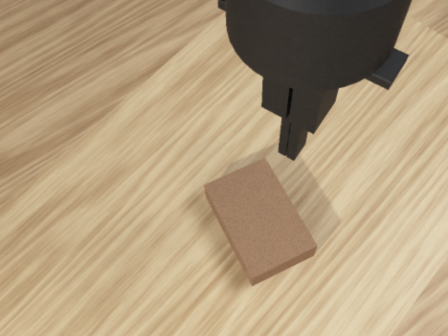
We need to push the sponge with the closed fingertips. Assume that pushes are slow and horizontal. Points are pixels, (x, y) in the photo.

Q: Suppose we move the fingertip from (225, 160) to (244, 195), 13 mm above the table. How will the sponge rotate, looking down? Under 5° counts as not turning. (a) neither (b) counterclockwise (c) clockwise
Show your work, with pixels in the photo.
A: In the photo, it goes mostly down.
The center of mass is at (258, 220).
The push's line passes through the center of mass.
Pushing down, through the center of mass, slides it with almost no turn.
Answer: a
